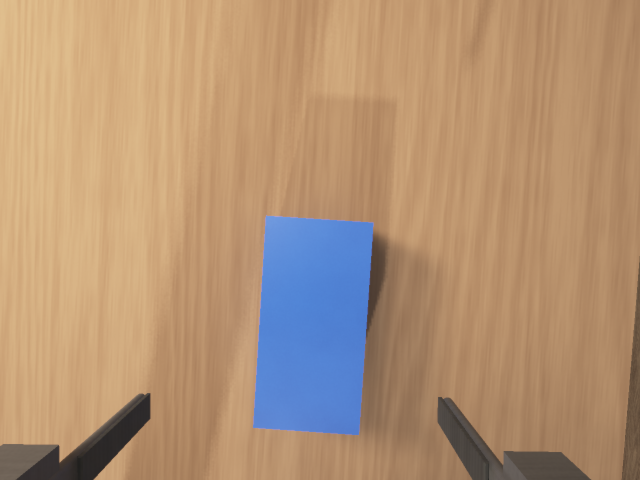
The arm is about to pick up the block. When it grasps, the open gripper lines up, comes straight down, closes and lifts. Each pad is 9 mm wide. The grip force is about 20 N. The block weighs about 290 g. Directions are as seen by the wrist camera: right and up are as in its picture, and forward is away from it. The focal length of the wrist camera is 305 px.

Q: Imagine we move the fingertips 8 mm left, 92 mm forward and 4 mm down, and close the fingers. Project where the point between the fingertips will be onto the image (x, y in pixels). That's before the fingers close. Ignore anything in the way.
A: (293, 338)

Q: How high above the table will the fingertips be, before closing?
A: 11 mm

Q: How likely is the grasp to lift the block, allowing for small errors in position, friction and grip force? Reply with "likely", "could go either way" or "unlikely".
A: likely
